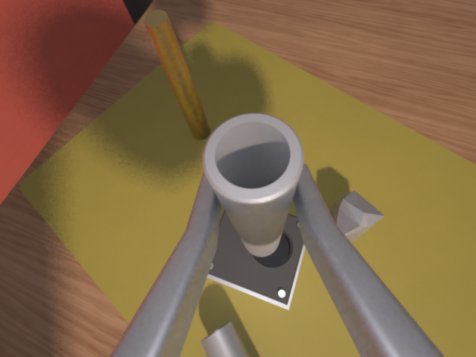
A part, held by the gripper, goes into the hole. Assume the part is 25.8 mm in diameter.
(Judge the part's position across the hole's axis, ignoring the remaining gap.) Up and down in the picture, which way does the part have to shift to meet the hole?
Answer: Down

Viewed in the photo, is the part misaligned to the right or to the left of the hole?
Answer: Left

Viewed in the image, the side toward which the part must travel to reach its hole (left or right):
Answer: Right

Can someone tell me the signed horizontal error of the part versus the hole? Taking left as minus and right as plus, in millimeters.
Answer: -7 mm
